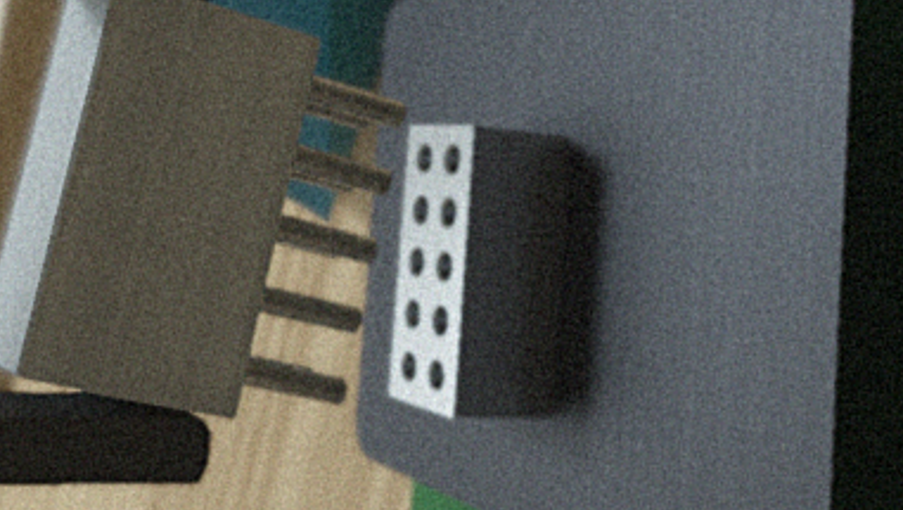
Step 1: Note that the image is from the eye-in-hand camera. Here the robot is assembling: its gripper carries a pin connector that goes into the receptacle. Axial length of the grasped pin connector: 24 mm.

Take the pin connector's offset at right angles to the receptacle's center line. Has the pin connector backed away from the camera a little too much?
No

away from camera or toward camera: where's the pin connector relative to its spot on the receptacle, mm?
toward camera, 23.6 mm

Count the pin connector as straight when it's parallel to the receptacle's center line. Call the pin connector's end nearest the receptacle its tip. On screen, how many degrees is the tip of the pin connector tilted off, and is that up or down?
9°, down
